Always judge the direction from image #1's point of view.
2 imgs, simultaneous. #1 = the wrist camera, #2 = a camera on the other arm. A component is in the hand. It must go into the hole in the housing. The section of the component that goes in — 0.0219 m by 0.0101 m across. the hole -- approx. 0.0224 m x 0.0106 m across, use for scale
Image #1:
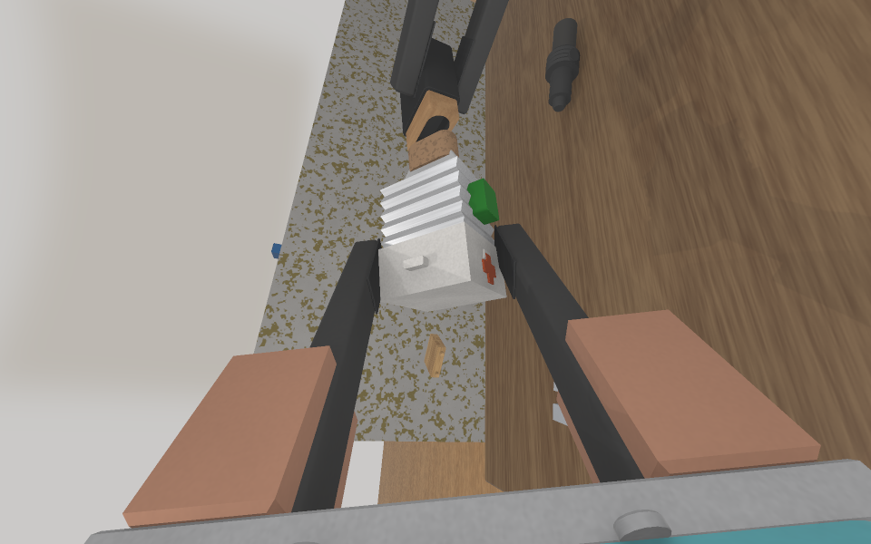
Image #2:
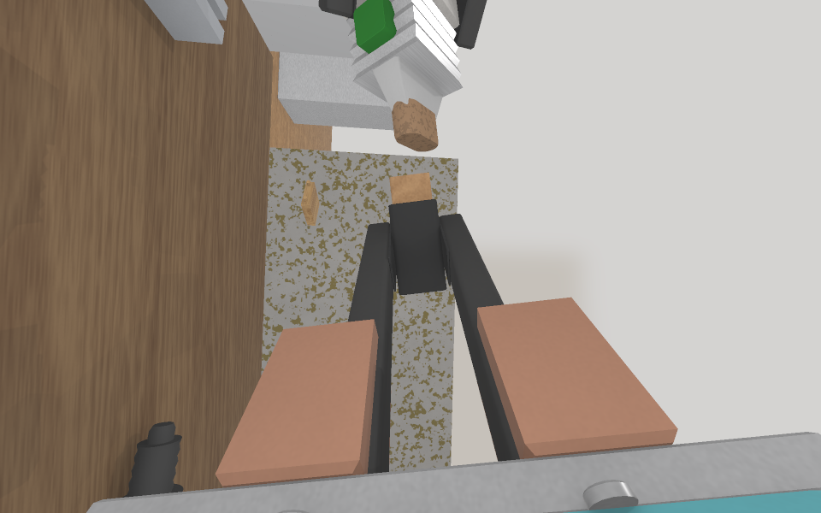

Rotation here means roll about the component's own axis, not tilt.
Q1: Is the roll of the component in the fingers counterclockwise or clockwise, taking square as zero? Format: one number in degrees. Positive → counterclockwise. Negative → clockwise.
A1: 28
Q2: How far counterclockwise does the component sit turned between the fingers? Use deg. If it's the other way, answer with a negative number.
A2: 28
